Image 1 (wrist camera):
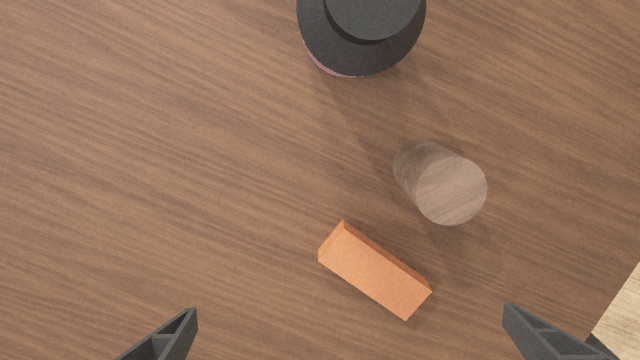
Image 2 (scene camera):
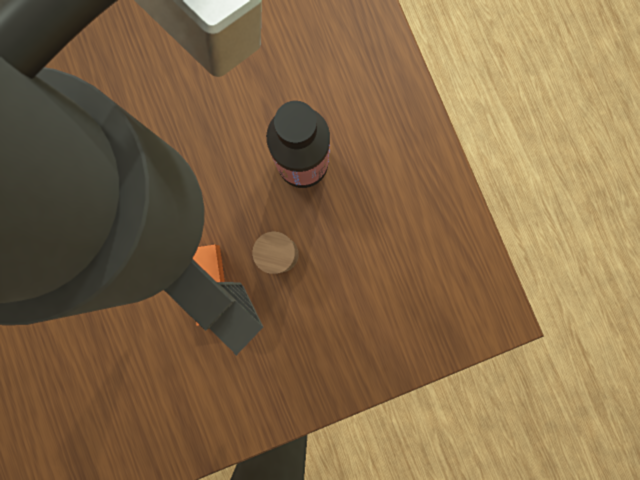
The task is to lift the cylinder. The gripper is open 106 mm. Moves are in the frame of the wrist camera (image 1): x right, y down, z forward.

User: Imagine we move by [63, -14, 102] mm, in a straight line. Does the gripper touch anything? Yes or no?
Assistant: Yes

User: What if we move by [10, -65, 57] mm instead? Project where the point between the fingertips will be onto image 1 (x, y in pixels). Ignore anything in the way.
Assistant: [362, 144]
